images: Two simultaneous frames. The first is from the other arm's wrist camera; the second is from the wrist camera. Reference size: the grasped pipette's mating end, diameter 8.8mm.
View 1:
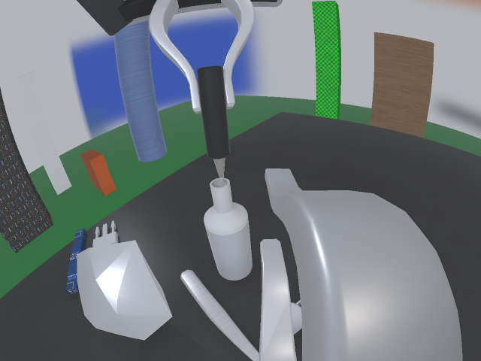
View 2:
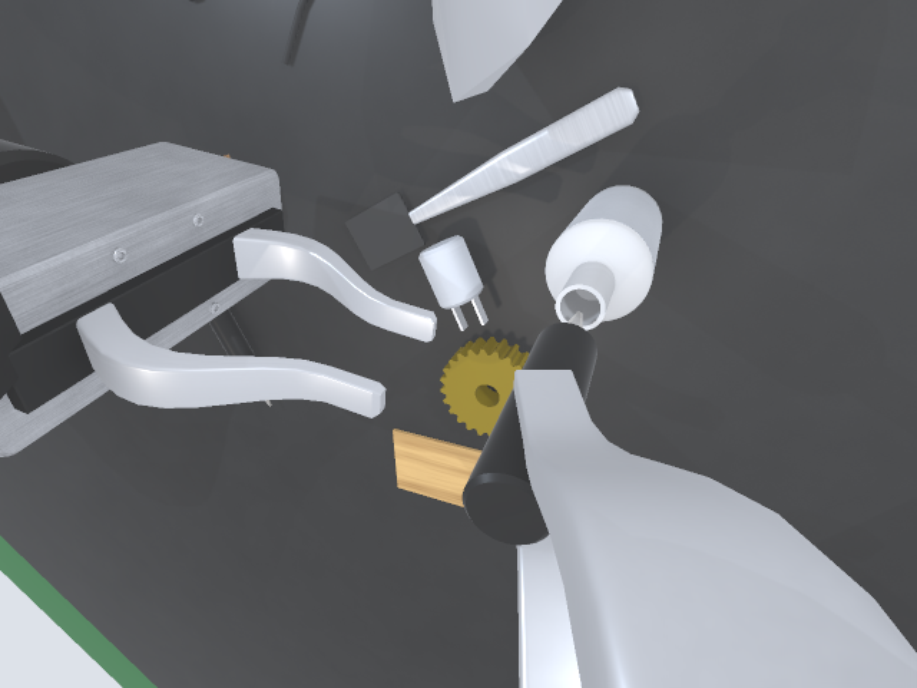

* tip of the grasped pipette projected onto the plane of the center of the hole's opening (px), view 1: x=222, y=182
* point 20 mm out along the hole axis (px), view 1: x=215, y=158
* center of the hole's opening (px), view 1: x=219, y=183
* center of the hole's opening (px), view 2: x=580, y=308
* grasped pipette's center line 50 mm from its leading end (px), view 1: x=214, y=113
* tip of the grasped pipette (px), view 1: x=222, y=182

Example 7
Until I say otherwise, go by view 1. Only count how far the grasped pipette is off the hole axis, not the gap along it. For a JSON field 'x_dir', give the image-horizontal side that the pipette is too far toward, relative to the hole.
right
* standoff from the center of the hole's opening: 0.2 mm

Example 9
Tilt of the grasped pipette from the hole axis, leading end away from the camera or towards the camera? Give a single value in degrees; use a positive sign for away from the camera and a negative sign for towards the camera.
-2

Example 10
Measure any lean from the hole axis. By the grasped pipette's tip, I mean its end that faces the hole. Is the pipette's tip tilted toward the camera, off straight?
Yes.
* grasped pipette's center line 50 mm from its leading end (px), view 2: x=542, y=412
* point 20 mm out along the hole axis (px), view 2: x=566, y=336
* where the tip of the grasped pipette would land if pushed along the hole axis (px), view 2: x=579, y=313

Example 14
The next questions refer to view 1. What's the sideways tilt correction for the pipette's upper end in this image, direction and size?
Left, 2°

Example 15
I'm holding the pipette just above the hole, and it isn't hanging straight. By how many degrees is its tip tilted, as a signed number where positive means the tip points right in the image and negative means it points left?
-2°
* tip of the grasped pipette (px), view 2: x=579, y=314
